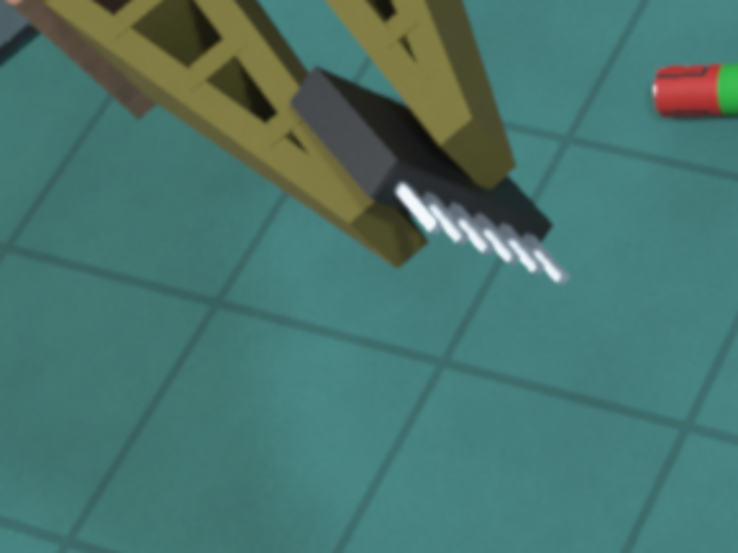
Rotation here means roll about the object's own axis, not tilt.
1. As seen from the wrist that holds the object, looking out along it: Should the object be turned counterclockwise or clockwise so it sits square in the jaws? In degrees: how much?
17° counterclockwise

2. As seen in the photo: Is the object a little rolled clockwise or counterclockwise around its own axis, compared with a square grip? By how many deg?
17° counterclockwise

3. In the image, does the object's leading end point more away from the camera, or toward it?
toward

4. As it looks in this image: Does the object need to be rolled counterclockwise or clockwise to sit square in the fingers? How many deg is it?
17° clockwise
